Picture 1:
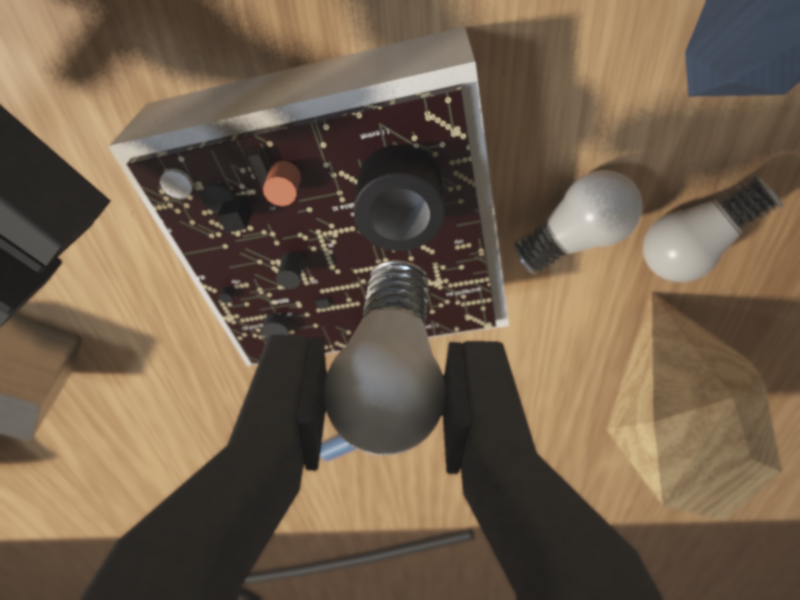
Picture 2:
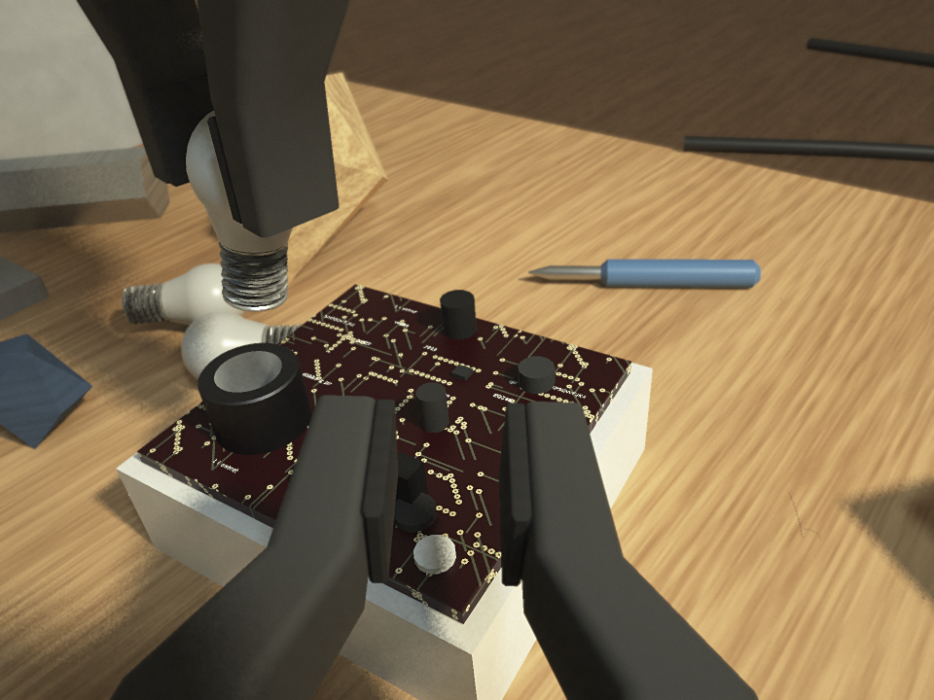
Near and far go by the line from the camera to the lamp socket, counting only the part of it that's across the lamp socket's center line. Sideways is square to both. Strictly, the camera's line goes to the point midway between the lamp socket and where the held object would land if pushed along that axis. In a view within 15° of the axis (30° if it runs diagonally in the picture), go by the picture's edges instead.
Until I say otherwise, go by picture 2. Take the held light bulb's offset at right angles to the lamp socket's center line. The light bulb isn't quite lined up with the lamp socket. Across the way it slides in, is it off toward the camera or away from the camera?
away
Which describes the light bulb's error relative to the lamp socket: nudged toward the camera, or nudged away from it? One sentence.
It's nudged away from the camera.
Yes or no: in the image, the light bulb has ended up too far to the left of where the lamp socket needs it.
No
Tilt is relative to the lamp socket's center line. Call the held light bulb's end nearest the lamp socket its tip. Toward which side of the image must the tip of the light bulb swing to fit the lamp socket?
Right
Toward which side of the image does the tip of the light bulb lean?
Left
